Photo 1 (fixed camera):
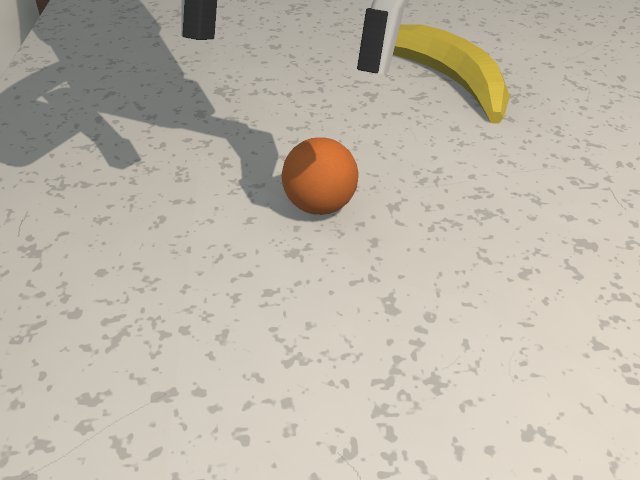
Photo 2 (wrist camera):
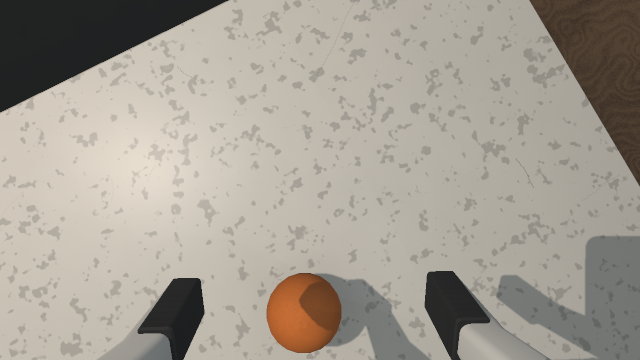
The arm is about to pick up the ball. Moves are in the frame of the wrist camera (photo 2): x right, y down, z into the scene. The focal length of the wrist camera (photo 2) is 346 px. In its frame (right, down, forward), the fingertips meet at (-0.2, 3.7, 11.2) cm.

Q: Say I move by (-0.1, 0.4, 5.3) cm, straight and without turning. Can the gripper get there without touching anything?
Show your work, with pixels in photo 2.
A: Path of the gripper's tip: (314, 293) to (314, 265)
Height above the table: 10.1 cm to 4.8 cm
Nothing is in the way.
Answer: Yes.

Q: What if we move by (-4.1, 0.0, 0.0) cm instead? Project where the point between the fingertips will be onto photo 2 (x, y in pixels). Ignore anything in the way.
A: (189, 293)
